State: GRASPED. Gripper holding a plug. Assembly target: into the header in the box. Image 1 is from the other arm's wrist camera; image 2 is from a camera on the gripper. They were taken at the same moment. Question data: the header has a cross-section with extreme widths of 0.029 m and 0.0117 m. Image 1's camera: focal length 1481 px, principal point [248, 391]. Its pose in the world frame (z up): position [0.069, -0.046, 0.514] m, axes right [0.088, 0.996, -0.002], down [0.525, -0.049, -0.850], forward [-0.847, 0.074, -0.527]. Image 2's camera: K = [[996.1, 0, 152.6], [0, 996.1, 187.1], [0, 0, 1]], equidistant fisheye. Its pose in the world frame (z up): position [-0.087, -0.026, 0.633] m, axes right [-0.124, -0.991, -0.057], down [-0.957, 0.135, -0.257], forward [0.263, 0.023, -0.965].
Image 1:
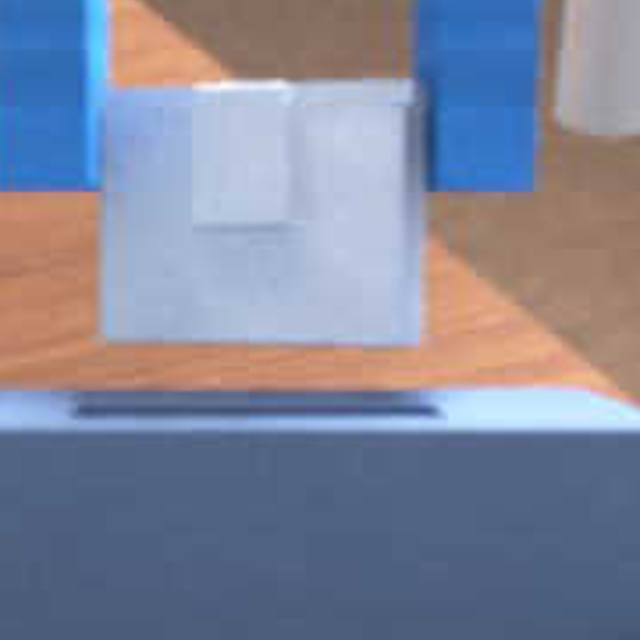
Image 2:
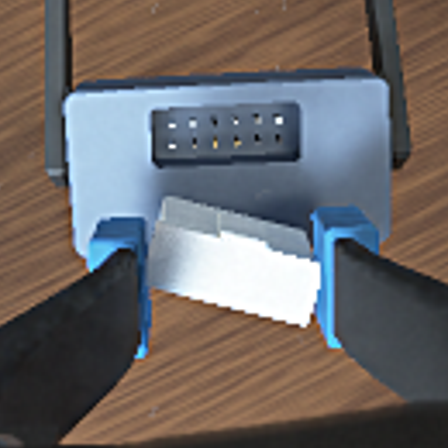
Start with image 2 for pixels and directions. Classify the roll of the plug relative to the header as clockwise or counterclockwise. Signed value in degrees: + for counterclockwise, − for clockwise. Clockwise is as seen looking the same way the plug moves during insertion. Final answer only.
-18
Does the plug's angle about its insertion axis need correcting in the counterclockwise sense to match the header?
Yes.
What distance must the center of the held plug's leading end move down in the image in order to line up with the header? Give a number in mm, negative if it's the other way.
-19.6
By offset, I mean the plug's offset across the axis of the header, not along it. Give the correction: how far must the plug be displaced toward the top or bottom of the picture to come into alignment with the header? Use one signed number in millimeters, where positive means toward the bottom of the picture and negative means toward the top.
-19.6 mm
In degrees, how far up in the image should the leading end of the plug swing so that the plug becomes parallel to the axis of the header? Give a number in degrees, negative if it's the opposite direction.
0
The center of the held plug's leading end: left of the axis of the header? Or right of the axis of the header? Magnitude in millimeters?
0.6 mm right
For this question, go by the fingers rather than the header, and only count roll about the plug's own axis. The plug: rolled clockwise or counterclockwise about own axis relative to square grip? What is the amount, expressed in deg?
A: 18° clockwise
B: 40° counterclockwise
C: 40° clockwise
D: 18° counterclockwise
A
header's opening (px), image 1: [256, 411]
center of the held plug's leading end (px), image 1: [261, 342]
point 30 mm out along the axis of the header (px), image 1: [256, 24]
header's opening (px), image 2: [226, 134]
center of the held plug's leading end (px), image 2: [228, 239]
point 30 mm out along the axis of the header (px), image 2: [233, 165]
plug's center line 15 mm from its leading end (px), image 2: [231, 262]
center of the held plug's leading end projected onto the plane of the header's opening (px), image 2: [227, 233]
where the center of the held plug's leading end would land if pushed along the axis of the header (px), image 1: [261, 391]
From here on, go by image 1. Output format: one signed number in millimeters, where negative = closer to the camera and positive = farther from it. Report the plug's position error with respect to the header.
19.6
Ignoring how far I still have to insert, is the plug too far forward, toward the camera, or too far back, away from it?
It's too far back.
